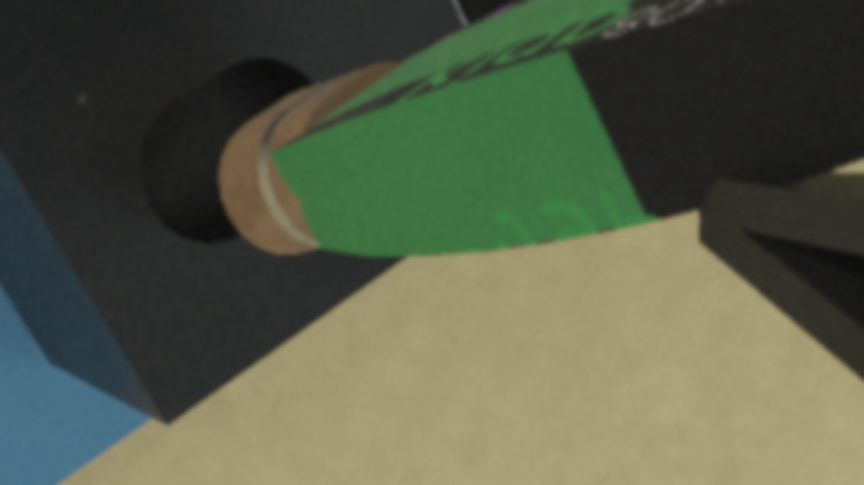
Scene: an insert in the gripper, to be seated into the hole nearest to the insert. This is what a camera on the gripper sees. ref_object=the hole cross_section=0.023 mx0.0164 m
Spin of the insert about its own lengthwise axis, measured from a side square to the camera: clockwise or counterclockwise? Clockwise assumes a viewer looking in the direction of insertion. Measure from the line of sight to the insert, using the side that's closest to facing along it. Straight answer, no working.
counterclockwise

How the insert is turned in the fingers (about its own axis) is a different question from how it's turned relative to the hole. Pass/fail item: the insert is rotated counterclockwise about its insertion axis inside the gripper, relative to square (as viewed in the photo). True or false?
True

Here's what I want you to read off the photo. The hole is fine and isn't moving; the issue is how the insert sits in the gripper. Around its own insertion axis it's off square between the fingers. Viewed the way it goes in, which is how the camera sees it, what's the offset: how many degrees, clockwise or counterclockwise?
25 degrees counterclockwise

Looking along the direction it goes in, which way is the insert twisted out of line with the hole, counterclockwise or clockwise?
It's twisted 3° clockwise out of line.

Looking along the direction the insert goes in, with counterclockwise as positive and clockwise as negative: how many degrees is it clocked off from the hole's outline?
-3°

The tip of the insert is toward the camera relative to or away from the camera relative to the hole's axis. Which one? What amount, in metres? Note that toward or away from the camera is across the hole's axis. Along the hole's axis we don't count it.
toward, 0.0007 m

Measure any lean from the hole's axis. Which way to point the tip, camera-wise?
Away from the camera.
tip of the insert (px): (293, 172)
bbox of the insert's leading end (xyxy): [220, 94, 362, 250]
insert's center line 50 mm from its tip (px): (680, 63)
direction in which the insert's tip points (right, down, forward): [-0.71, 0.12, 0.69]
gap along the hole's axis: 0.0156 m
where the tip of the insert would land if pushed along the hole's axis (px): (230, 160)
